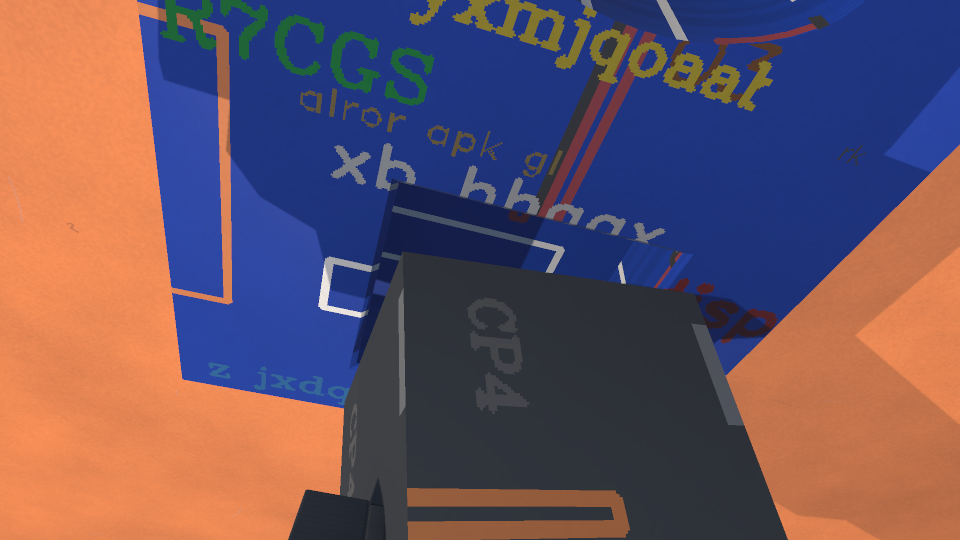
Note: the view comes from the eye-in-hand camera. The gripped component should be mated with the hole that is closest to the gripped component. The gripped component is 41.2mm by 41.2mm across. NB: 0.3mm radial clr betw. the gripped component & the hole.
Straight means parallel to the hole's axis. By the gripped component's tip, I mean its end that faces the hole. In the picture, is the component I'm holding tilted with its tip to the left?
Yes

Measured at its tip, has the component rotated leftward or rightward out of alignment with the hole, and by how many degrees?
Leftward, 7°

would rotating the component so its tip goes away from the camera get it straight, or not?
yes

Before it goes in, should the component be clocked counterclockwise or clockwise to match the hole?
counterclockwise

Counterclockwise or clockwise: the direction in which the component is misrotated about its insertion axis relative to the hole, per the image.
clockwise

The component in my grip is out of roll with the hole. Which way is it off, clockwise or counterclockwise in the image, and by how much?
Clockwise, by 3°.
